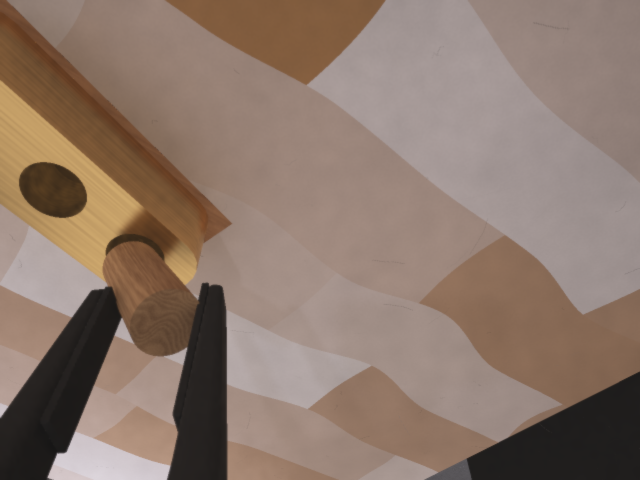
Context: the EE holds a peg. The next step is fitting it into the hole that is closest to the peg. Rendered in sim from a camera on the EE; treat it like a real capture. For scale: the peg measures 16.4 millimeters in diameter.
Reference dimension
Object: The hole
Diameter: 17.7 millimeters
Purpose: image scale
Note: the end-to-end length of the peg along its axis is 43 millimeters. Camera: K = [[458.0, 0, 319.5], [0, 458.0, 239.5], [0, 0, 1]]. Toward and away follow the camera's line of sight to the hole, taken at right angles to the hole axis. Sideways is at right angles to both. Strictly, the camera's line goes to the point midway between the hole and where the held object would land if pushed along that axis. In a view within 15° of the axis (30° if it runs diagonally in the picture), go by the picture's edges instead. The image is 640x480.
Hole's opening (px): (135, 257)
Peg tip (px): (132, 267)
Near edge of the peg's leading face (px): (138, 241)
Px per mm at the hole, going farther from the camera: 2.5
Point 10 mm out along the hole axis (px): (126, 277)
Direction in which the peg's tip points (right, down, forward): [-0.52, -0.24, 0.82]
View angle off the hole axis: 40.2 degrees
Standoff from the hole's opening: 4.6 mm
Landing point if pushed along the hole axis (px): (136, 258)
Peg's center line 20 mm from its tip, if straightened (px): (111, 313)

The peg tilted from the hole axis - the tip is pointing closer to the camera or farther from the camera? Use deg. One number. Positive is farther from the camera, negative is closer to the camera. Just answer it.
29.0

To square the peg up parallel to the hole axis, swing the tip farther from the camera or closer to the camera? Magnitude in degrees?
29.0 degrees closer

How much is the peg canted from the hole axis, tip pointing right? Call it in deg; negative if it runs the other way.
-16.0

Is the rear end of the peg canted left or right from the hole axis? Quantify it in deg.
16.0 degrees right
